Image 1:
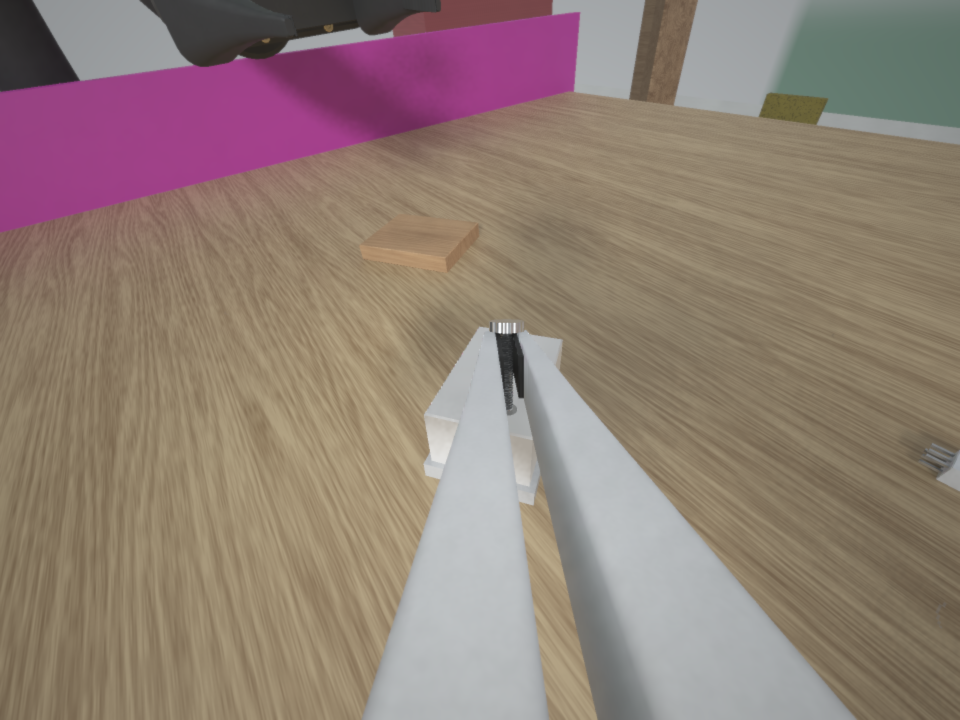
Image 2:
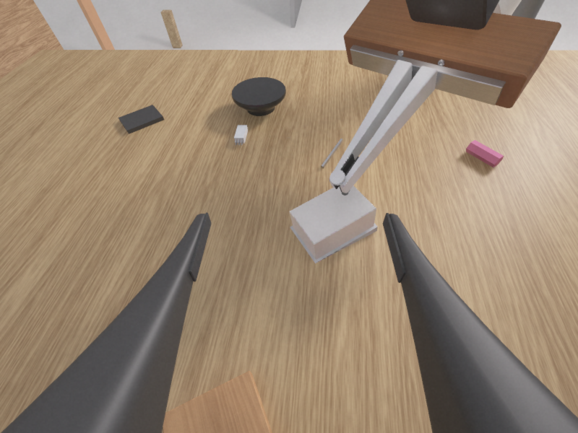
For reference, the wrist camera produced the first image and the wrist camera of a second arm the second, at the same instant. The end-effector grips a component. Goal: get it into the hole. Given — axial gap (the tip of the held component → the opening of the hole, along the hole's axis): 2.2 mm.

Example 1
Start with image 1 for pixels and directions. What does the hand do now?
Swing the component's tail end 25 degrees to the near side, pivoting on its tip. Move the component 0.9 mm right and 2.1 mm to the far side. Then guide it straight in.
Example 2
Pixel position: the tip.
(506,408)
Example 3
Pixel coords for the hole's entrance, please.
(508,409)
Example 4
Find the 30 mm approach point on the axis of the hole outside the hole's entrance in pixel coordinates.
(509,340)
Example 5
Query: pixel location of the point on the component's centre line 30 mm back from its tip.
(506,324)
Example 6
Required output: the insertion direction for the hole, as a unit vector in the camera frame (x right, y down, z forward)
[0.04, 0.79, 0.61]
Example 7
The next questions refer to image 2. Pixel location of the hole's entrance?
(345,192)
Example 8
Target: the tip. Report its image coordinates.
(347,190)
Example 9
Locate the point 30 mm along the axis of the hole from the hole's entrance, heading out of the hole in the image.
(345,168)
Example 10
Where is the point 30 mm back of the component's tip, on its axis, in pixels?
(337,177)
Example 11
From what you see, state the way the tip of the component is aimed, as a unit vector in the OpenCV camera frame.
[0.43, 0.23, 0.88]
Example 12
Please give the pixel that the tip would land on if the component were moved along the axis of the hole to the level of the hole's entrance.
(347,191)
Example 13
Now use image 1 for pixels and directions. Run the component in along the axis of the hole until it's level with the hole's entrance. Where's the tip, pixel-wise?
(506,413)
